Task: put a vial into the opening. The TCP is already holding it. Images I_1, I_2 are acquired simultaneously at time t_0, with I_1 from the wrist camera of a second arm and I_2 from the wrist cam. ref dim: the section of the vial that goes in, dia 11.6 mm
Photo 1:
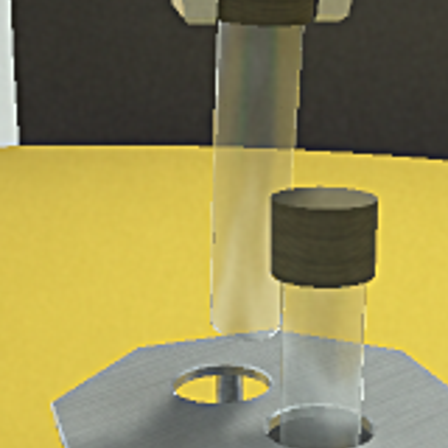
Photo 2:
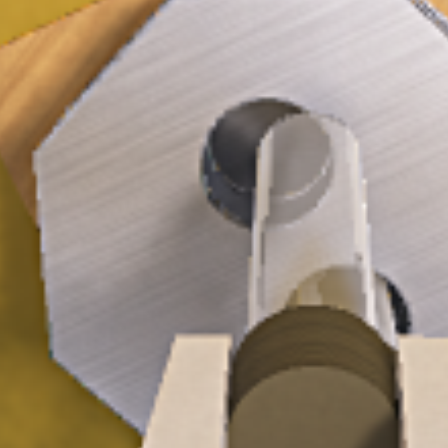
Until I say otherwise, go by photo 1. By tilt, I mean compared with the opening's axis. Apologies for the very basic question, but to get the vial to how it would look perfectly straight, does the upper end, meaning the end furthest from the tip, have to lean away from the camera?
Yes
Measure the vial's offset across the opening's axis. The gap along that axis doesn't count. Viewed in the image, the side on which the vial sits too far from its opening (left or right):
Right
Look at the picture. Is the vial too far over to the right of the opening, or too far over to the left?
right
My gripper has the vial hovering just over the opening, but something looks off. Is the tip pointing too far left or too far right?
Too far left.
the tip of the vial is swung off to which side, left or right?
left
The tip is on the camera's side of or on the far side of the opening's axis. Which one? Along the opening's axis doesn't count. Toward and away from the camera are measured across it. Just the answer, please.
far side
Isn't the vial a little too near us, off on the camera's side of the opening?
No
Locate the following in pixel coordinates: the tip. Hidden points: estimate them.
(246, 324)
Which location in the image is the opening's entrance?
(221, 381)
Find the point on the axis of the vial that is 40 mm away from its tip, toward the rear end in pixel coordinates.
(257, 77)
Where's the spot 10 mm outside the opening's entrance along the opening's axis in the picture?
(220, 322)
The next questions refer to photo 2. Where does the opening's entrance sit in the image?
(267, 165)
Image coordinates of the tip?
(309, 157)
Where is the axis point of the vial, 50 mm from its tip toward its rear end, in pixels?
(313, 384)
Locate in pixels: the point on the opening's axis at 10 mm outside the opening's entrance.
(265, 184)
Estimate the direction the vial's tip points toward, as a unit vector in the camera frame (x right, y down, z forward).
[-0.01, -0.36, 0.93]
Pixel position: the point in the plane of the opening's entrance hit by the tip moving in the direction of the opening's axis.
(309, 142)
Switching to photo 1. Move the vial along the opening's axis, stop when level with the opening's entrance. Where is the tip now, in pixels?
(246, 372)
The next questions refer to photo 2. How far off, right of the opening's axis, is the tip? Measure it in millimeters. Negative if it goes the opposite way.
4.9
